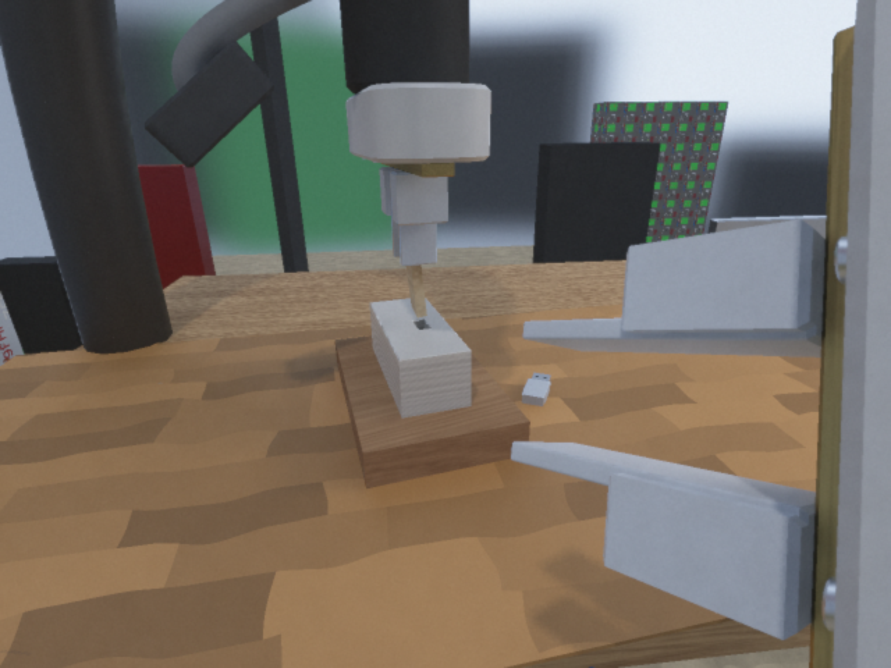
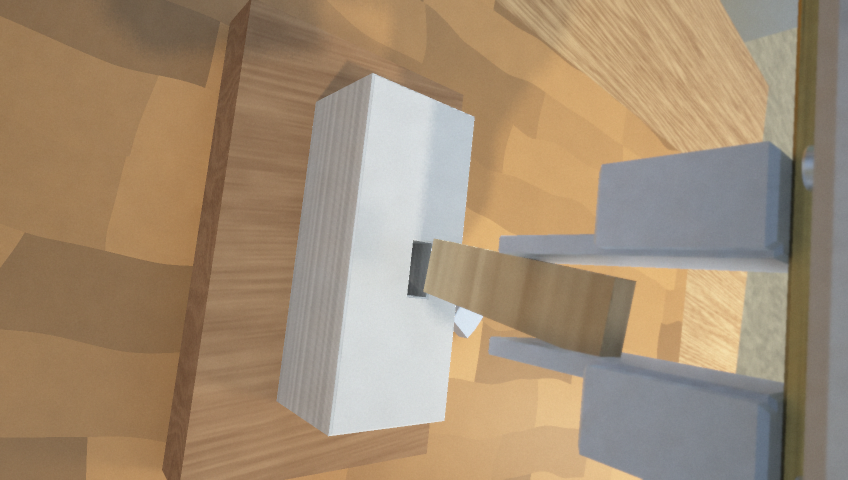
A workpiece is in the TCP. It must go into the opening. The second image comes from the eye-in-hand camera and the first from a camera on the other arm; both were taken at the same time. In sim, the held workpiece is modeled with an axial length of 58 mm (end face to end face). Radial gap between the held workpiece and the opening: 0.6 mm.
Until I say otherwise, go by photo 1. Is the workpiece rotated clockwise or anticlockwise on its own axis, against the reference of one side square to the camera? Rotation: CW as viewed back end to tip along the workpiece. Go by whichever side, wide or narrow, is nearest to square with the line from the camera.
anticlockwise
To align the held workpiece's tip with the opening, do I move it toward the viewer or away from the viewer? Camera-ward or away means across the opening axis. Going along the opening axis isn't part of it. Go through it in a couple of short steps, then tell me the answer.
Photo 1: tip at (419, 311), opening at (421, 324)
Photo 2: tip at (437, 266), opening at (420, 269)
Let g be the gap along the axis, d the offset away from photo 1's camera, and s the offset to the right in photo 1
s ≈ -1.0 mm
In photo 1 it looks 7.8 mm out along the axis: 0.93 g + 0.37 d = 7.8
In photo 2 it looks -1.1 mm across the axis (down is positive): -0.96 d + 0.28 s = -1.1
Solving: g = 8.0 mm, d = 0.9 mm
Answer: toward
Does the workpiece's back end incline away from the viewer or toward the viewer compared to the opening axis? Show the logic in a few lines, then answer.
If it were straight, the workpiece would be seen about 70° from end-on
It's seen about 61° from end-on
Its back end leans 70 - 61 = 9° toward the viewer, so its tip points away from the viewer
Answer: toward
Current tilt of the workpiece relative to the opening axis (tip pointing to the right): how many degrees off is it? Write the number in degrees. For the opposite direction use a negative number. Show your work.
Tip at (419, 311)
20 mm back along its center line: (415, 281)
If it were straight, that would be at (418, 279)
The difference has a component of 2.7 px to the left
At about 1.73 px/mm, that's 2.7 / 1.73 = 1.6 mm
Its back end leans asin(1.6 / 20) = 5° that way, so its tip points to the right
Answer: 5
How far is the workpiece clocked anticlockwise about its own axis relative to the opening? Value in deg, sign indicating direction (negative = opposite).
0
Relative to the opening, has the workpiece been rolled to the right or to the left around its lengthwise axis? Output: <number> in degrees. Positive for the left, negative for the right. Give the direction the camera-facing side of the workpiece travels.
0
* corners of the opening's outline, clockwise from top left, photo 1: (412, 320), (423, 319), (430, 328), (418, 329)
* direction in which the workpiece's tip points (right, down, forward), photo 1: [0.08, 0.84, 0.53]
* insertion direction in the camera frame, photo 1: [0.01, 0.92, 0.39]
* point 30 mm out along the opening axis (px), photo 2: (498, 274)
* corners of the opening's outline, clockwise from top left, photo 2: (414, 240), (432, 243), (427, 297), (408, 295)
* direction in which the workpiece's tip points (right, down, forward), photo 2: [-0.51, -0.12, 0.85]
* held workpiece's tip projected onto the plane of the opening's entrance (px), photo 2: (419, 265)
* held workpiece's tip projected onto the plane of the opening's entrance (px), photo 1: (419, 323)
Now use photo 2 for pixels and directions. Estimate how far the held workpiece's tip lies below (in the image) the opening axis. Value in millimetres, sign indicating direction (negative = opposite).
-1.1
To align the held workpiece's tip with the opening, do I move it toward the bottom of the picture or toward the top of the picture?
down
